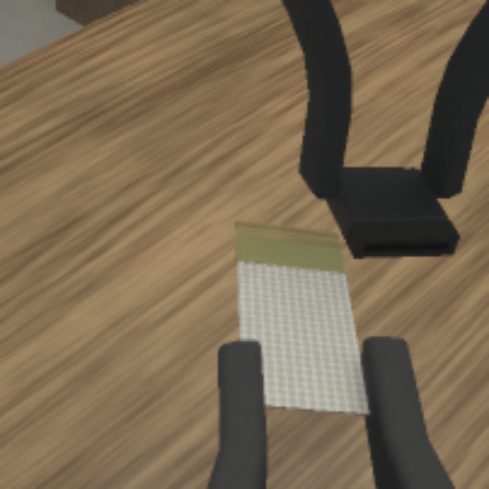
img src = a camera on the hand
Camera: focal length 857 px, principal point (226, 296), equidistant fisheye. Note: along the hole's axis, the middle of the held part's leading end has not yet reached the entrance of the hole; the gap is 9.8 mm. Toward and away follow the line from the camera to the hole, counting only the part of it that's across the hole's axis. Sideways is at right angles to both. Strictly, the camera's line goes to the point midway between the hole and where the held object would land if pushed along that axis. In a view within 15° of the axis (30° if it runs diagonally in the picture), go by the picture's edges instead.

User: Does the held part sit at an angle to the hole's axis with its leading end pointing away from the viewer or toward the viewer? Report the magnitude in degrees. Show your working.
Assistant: Leading end at (287, 227)
30 mm back along its center line: (302, 365)
If it were straight, that would be at (343, 366)
The difference has a component of 14.6 px toward the viewer
At about 4.77 px/mm, that's 14.6 / 4.77 = 3.1 mm
Its rear end leans asin(3.1 / 30) = 6° that way, so its leading end points away from the viewer
So: away, 6 degrees
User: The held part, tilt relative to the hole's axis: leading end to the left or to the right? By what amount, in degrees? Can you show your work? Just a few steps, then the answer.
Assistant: Leading end at (287, 227)
30 mm back along its center line: (302, 365)
If it were straight, that would be at (343, 366)
The difference has a component of 35.6 px to the left
At about 7.49 px/mm, that's 35.6 / 7.49 = 4.8 mm
Its rear end leans asin(4.8 / 30) = 9° that way, so its leading end points to the right
So: right, 9 degrees
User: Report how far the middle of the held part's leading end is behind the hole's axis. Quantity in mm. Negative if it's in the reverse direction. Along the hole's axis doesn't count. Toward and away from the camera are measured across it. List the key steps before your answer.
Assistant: Leading end at (287, 227), hole at (408, 248)
Gap along the axis ≈ 9.8 mm
Pushed straight in, it lands at (272, 191)
Its miss has a component of 111.0 px toward the viewer
Scale that way ≈ 4.16 px/mm
Offset = 111.0 / 4.16 = 26.7 mm
So: -26.7
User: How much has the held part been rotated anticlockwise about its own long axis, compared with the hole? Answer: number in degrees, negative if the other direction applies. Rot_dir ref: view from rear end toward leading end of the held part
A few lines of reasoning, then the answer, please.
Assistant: Across its leading end, its midline runs from (236, 221) to (336, 233)
Matched to the hole, that would run from (236, 222) to (336, 232)
So it's rolled about 2° clockwise
So: -2
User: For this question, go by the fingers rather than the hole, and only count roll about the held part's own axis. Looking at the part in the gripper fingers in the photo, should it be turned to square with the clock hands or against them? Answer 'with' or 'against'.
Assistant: against
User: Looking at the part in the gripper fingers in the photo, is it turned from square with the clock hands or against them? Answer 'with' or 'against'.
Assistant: with
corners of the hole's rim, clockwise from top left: (366, 245), (451, 243), (448, 250), (363, 252)
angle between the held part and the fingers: 0 degrees
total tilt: 11 degrees
